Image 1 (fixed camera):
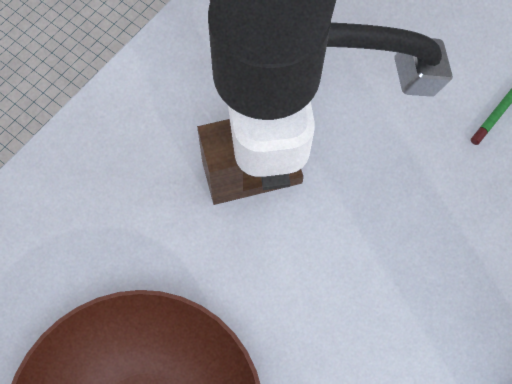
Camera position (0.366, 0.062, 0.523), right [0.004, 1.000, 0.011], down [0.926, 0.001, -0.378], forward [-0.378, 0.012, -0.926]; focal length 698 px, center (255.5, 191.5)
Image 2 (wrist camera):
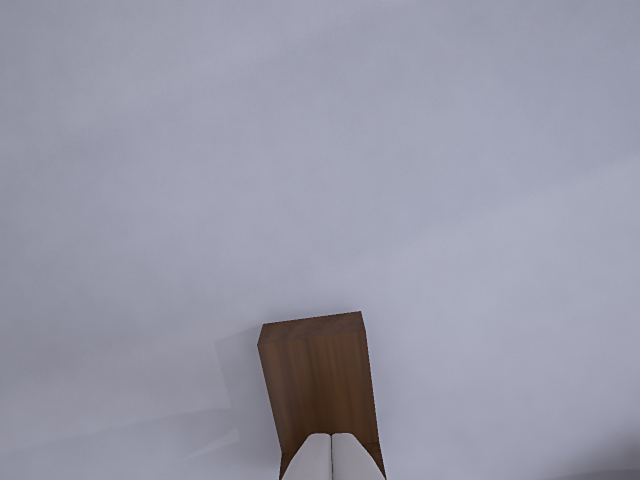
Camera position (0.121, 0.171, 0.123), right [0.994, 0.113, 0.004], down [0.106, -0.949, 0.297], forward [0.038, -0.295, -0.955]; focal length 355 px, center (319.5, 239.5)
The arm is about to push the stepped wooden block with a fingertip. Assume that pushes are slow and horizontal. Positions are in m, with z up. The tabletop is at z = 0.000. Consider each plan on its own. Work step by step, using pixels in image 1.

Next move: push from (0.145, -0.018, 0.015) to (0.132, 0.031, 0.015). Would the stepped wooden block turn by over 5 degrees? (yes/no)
Center of mass: (235, 164)
Path: (146, 176) to (209, 161)
Looking along the push, its line passes 0.013 m left of the center of mass.
Pushing on the left turns it clockwise.
Answer: yes

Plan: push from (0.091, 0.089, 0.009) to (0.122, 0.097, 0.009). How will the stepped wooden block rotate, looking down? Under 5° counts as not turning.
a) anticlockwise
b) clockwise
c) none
Center of mass: (235, 164)
Path: (280, 119) to (290, 153)
Looking along the push, its line passes 0.047 m left of the center of mass.
Pushing on the left turns it clockwise.
Answer: b

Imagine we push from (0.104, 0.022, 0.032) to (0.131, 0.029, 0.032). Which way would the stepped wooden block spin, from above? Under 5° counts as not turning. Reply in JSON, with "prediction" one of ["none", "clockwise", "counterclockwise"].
Center of mass: (235, 164)
Path: (197, 120) to (205, 151)
Looking along the push, its line passes 0.021 m right of the center of mass.
Pushing on the right turns it counterclockwise.
Answer: {"prediction": "counterclockwise"}

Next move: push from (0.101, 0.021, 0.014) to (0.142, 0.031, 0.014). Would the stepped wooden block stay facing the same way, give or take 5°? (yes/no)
Center of mass: (235, 164)
Path: (197, 127) to (209, 173)
Looking along the push, its line passes 0.021 m right of the center of mass.
Pushing on the right turns it counterclockwise.
Answer: no

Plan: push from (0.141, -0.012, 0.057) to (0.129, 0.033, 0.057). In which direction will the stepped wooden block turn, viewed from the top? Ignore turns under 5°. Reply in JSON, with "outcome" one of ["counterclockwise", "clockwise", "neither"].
Center of mass: (235, 164)
Path: (146, 148) to (209, 133)
Looking along the push, its line passes 0.015 m left of the center of mass.
Pushing on the left turns it clockwise.
Answer: {"outcome": "clockwise"}

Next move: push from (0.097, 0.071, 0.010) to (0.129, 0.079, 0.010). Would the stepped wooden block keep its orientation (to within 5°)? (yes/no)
Center of mass: (235, 164)
Path: (258, 125) to (268, 159)
Looking along the push, its line passes 0.028 m left of the center of mass.
Pushing on the left turns it clockwise.
Answer: no
